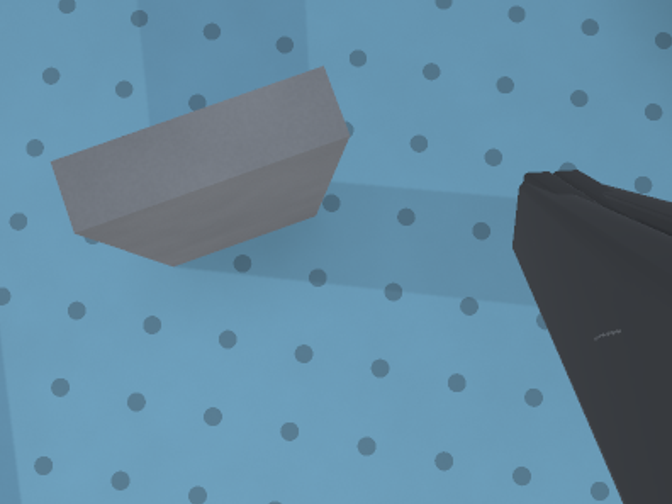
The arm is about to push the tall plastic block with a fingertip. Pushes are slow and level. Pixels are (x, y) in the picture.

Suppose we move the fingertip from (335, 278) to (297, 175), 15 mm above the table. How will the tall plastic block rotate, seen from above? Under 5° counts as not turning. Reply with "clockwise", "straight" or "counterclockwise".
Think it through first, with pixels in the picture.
In the picture, it goes mostly up.
The center of mass is at (225, 197). Projected to the push's height, it's at (235, 217).
The push's line passes right of the center of mass.
Pushing up, right of the center of mass, turns it counterclockwise.
Answer: counterclockwise
